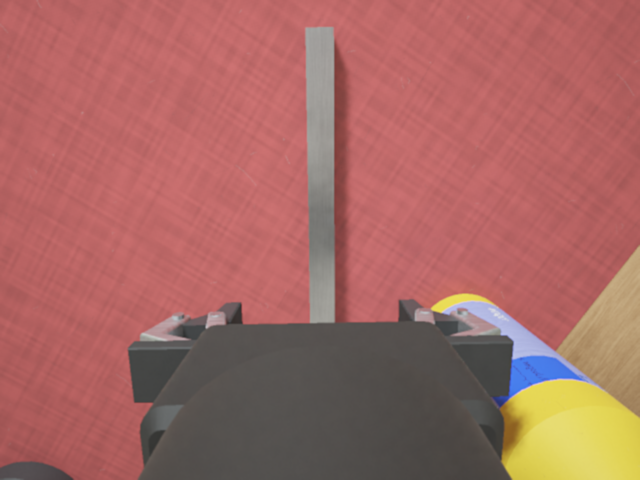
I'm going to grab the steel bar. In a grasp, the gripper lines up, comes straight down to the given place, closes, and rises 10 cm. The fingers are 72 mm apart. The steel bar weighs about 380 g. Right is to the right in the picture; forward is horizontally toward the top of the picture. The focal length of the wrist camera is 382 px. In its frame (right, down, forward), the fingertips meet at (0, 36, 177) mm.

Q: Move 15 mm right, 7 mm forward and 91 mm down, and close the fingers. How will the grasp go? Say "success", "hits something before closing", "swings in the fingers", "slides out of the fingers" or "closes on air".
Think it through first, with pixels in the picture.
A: Open fingertips: (289, 257) and (393, 255)
Their height above the table: 6 mm
Way in: clear.
The fingers overlap it by 7 mm from their tips.
Width at the pads: 17 mm
Once gripped, the pads press on it head-on.
Weight: about 380 g
Center of mass: (321, 207), 34 mm horizontally from the middle of where it's gripped
The pads can hold that.
Answer: success
